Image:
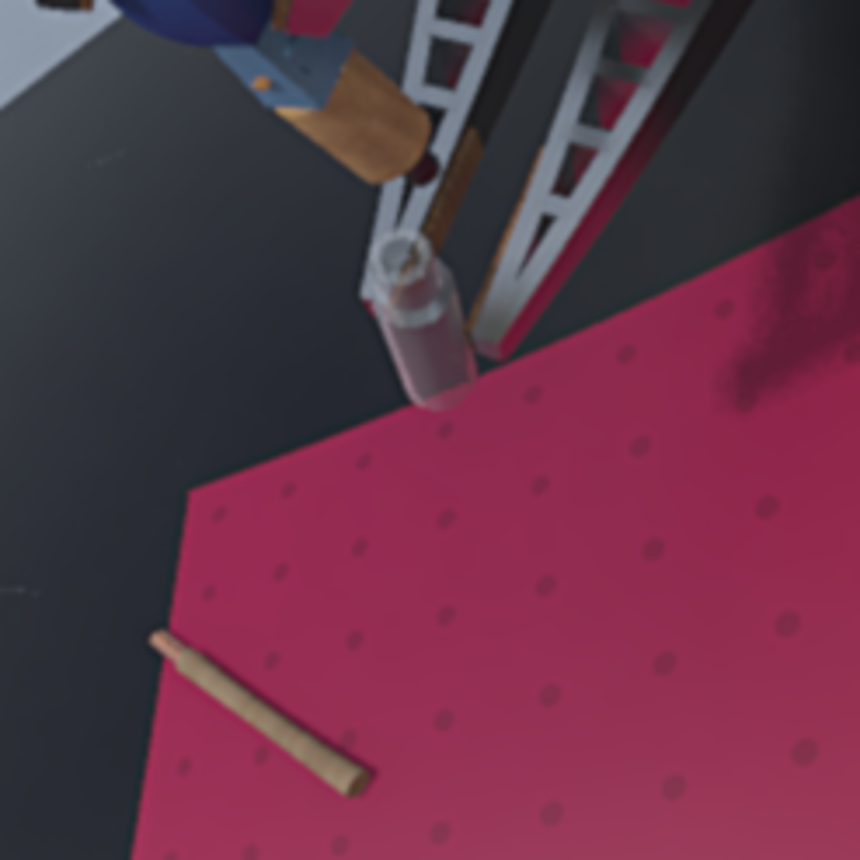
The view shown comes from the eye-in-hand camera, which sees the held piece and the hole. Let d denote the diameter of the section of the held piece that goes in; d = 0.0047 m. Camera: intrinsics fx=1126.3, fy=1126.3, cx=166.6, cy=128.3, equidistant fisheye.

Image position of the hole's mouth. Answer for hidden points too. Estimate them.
(401, 254)

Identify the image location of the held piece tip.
(426, 171)

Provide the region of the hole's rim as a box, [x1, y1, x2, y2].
[381, 236, 421, 272]

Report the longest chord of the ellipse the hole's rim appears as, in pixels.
41 px

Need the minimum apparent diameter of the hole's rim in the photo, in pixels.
35 px

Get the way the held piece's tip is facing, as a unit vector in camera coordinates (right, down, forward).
[0.71, 0.49, 0.51]

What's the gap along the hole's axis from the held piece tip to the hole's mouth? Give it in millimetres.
12.0 mm

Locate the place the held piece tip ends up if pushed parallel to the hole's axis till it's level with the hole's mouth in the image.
(440, 222)

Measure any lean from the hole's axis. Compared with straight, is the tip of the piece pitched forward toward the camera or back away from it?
The tip is pitched forward toward the camera.

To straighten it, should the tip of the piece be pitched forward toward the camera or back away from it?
The tip should be pitched back away from the camera.

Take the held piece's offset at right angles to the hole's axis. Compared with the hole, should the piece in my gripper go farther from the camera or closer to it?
It should go closer to the camera.

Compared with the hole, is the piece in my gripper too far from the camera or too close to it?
It's too far from the camera.

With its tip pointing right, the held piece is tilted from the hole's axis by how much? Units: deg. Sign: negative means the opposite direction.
25
